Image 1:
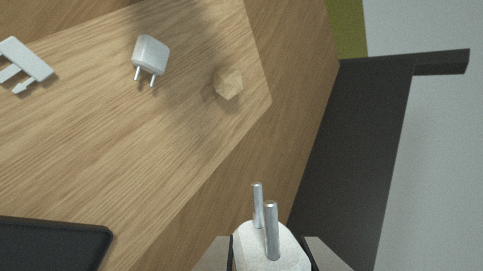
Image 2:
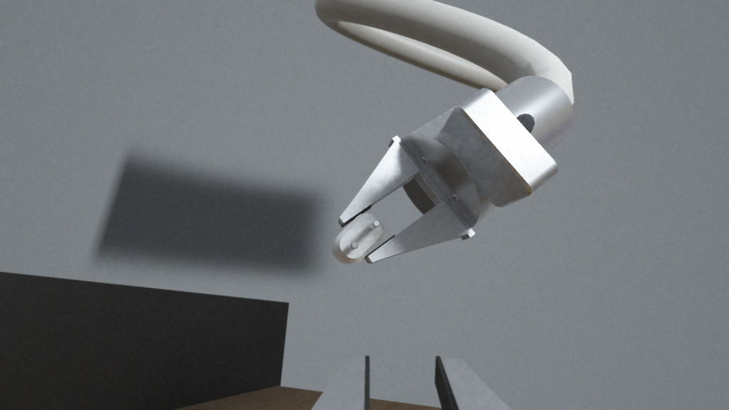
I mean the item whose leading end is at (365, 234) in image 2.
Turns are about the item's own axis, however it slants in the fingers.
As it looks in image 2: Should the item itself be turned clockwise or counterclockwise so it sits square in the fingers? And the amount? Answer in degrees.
clockwise, 9°
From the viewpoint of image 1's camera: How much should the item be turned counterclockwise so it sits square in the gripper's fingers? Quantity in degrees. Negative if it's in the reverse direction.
-9
